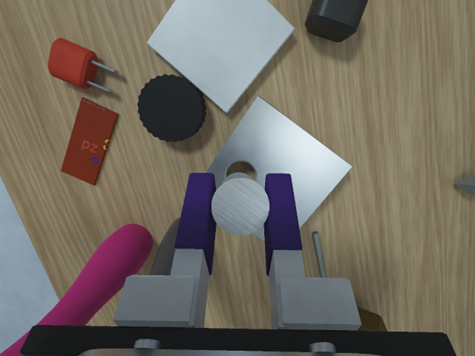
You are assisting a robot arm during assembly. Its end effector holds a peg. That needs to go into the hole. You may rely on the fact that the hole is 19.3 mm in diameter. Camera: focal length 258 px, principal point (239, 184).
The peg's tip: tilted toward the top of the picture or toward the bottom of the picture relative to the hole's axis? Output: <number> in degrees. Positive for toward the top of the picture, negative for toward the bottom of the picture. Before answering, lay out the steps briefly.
Tip at (238, 190)
50 mm back along its center line: (240, 206)
If it were straight, that would be at (234, 236)
The difference has a component of 28.4 px toward the top of the picture
At about 2.9 px/mm, that's 28.4 / 2.9 = 9.8 mm
Its tail end leans asin(9.8 / 50) = 11° that way, so its tip points toward the bottom of the picture
Answer: -11

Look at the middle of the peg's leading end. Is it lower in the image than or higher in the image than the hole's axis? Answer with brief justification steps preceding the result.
Tip at (238, 190), hole at (240, 176)
Gap along the axis ≈ 37.9 mm
Pushed straight in, it lands at (240, 173)
Its miss has a component of 2.9 px toward the top of the picture
Scale that way ≈ 1.5 px/mm
Offset = 2.9 / 1.5 = 1.9 mm
Answer: Higher

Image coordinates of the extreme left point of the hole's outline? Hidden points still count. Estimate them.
(226, 175)

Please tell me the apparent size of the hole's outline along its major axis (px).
30 px

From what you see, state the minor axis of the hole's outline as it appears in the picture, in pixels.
28 px

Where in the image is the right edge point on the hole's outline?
(255, 176)

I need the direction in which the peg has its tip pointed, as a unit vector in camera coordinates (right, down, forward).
[-0.01, -0.08, 1.00]
